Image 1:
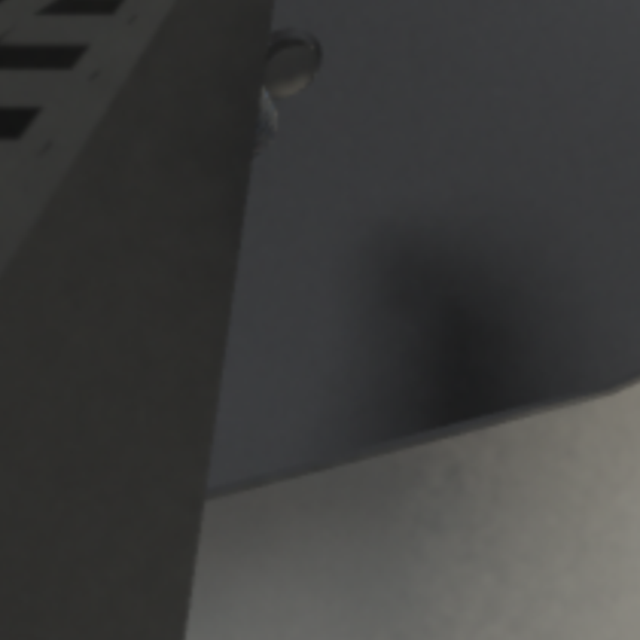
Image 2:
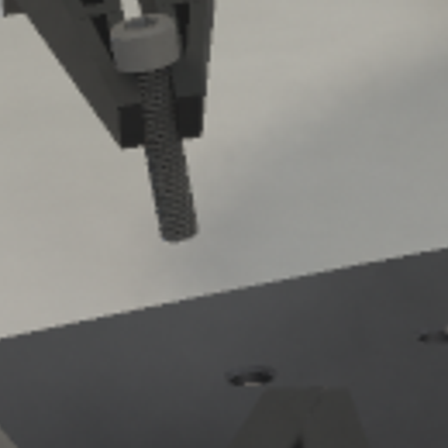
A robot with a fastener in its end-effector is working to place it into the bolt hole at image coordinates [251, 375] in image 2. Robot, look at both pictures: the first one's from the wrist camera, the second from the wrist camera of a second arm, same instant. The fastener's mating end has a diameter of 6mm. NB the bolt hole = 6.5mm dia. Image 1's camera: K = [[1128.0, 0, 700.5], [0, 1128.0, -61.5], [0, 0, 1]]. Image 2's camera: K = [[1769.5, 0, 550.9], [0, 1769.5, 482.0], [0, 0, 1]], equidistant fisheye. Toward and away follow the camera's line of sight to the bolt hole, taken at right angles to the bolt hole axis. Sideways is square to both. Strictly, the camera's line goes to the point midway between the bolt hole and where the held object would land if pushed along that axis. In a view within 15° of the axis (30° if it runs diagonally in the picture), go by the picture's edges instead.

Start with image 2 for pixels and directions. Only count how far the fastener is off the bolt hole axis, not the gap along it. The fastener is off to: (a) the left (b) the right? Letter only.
a
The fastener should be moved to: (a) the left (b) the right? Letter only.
b
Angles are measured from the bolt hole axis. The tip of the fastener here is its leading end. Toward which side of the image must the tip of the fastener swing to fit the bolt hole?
Left
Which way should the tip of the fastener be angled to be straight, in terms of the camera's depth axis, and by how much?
Toward the camera, 7°
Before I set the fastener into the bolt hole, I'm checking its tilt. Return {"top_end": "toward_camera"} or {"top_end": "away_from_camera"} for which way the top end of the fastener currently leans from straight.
{"top_end": "toward_camera"}
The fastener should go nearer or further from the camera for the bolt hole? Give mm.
Nearer, 13.8 mm.
